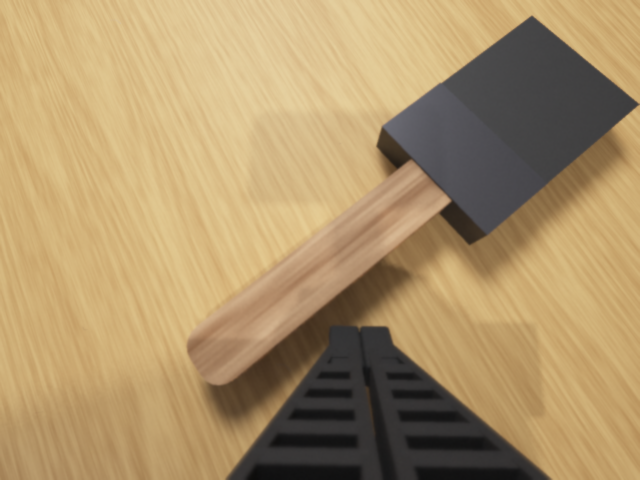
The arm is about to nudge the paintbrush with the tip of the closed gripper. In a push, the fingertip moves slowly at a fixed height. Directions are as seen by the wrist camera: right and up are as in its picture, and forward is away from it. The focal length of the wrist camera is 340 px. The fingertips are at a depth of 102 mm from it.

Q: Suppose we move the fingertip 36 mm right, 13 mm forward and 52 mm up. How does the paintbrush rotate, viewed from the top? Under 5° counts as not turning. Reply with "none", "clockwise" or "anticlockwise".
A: none
